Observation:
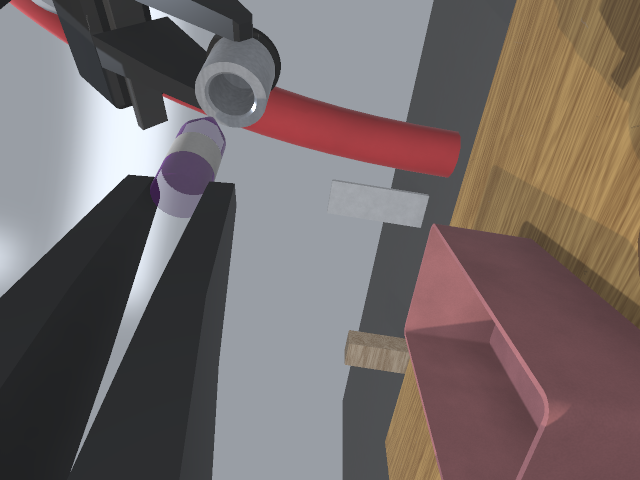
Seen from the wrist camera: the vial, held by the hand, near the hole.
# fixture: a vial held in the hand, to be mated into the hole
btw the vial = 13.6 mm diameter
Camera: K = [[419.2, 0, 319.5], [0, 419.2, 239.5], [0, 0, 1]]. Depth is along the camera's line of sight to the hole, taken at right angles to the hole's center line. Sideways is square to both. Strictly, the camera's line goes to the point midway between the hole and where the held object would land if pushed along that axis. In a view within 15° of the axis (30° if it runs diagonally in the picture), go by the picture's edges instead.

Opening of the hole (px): (230,96)
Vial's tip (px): (210,121)
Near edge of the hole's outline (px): (238,78)
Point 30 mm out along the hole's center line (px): (206,156)
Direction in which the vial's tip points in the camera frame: [0.00, -0.67, 0.74]
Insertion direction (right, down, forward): [0.07, -0.75, 0.66]
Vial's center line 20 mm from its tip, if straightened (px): (193,161)
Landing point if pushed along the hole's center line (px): (213,115)
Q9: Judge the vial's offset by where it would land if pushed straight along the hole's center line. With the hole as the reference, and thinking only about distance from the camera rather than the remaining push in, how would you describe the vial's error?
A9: Further from the camera than the target
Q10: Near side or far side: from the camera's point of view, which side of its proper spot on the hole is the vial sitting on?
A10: Far side
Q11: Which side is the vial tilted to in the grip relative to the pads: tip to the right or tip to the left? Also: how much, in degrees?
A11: Left, 1.1 deg
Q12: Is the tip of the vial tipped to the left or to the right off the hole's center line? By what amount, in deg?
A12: Left, 0.2 deg
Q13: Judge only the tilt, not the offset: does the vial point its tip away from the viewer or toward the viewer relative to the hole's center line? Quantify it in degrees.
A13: Away, 7.7 deg
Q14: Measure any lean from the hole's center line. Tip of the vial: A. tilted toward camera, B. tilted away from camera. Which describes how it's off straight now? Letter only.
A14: B
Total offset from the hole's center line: 0.95 cm
